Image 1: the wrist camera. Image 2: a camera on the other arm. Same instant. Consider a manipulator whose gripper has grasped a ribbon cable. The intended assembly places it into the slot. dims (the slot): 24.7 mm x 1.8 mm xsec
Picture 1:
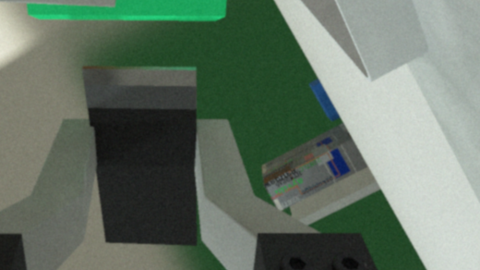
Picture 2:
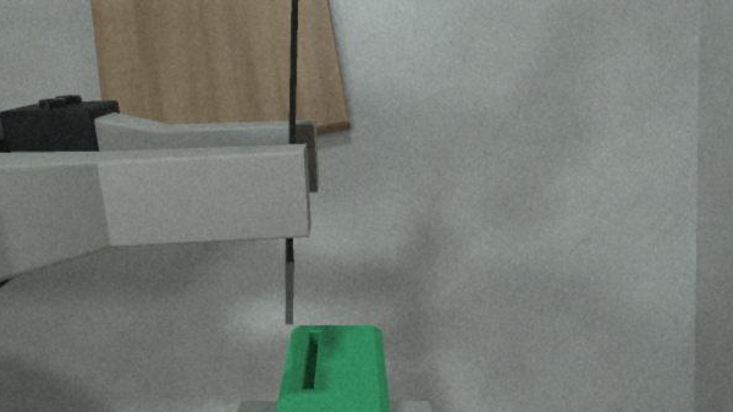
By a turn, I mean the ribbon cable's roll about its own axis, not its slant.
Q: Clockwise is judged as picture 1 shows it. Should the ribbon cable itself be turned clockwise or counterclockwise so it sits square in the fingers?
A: counterclockwise
